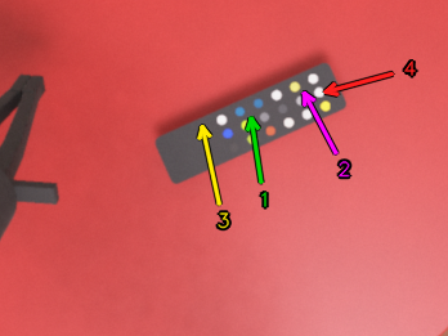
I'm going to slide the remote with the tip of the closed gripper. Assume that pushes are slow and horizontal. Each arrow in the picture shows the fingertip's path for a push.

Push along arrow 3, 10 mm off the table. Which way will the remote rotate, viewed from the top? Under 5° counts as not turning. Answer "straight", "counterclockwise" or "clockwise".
clockwise
